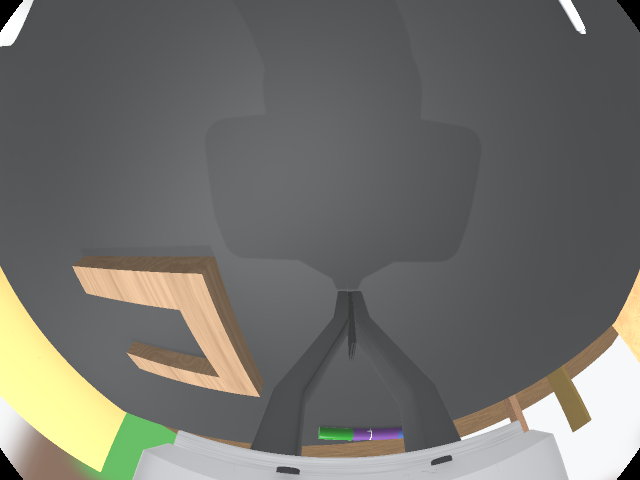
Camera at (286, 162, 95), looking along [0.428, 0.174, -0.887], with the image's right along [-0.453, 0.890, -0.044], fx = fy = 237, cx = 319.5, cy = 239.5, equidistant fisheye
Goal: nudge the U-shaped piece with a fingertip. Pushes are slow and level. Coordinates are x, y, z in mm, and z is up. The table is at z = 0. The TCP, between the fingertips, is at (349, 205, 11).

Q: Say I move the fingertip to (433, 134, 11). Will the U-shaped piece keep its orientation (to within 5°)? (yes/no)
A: yes

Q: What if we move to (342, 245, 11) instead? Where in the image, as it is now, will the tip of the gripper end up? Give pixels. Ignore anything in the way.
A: (420, 316)

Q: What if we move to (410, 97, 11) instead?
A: (142, 290)
